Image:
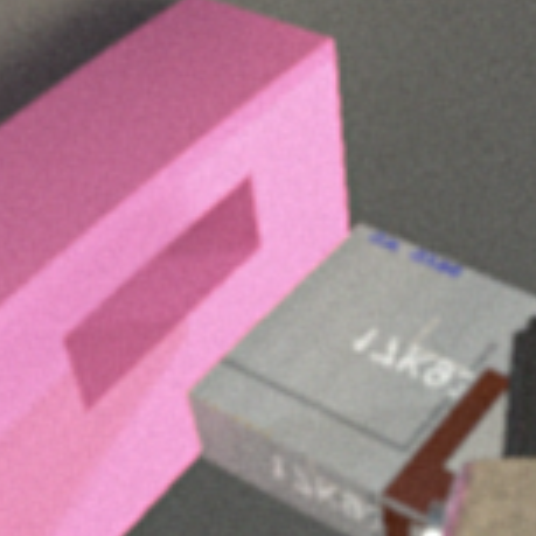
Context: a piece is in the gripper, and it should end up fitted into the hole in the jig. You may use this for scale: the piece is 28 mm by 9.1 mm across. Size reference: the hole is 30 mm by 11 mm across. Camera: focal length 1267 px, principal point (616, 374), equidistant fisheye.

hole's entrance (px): (169, 288)
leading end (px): (278, 333)
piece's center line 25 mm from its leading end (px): (489, 433)
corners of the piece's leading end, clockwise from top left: (185, 391), (354, 227), (359, 284), (199, 447)
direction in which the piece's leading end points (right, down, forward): [-0.88, -0.39, 0.26]
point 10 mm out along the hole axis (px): (240, 323)
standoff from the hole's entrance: 15 mm
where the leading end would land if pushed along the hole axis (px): (171, 282)
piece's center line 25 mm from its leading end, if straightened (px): (490, 433)

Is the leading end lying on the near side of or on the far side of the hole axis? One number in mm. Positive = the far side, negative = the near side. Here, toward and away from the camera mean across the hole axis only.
0

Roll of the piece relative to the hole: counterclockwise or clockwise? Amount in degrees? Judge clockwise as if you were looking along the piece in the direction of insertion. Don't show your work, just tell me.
0°
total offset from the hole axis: 1 mm
